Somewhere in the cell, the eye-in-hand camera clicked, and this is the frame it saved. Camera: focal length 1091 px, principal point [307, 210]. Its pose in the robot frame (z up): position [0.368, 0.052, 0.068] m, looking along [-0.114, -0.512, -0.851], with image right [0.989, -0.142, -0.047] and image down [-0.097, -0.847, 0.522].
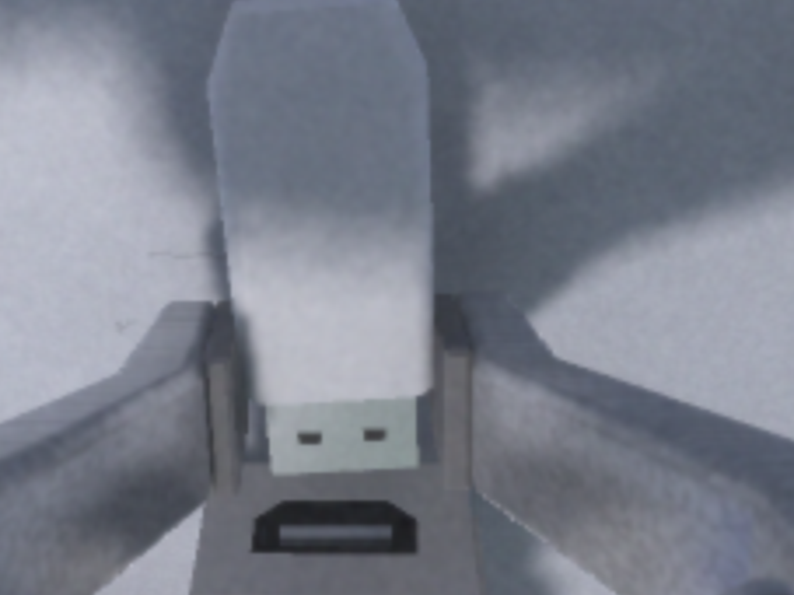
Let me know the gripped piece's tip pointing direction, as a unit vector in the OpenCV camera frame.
[0.07, 0.91, 0.41]

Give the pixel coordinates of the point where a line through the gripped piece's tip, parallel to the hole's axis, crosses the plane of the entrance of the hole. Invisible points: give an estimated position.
[346, 514]

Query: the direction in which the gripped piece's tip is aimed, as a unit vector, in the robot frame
[-0.06, -0.99, 0.12]

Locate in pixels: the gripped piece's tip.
[344, 458]

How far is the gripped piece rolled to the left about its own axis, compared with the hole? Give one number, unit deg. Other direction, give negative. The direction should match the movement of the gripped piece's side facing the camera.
-2.7

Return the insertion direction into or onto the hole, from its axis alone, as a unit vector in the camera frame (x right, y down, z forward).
[0.04, 0.85, 0.52]

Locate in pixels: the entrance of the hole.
[335, 526]

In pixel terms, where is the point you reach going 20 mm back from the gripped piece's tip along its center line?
[331, 278]

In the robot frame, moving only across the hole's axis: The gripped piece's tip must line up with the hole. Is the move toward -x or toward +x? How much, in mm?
1.1 mm -x

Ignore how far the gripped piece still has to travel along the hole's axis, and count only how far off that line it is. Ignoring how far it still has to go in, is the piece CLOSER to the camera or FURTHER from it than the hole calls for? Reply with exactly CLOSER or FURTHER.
FURTHER

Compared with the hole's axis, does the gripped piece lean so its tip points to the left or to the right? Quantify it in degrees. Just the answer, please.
1.7° right

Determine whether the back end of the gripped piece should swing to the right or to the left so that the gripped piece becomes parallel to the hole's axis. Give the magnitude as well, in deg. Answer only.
1.7° right

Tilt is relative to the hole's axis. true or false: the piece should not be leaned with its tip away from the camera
false

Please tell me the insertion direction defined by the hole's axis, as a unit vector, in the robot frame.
[-0.10, -0.99, 0.00]

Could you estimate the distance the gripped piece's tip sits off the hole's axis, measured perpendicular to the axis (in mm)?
2.0
